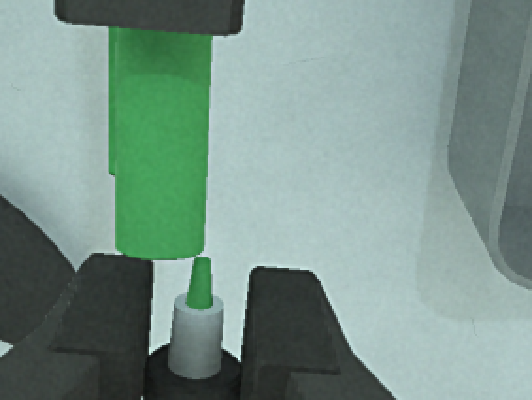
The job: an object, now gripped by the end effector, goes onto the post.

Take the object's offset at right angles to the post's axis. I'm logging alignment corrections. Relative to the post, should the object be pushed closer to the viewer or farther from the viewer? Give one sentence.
It should be pushed farther from the viewer.
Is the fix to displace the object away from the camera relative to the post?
Yes
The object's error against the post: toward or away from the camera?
Toward
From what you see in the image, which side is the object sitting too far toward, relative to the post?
The left
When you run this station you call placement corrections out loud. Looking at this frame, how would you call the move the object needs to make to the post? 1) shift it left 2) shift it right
2
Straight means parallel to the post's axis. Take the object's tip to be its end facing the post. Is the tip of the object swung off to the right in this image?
Yes.
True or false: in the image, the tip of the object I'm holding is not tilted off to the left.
True
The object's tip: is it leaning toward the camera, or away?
toward
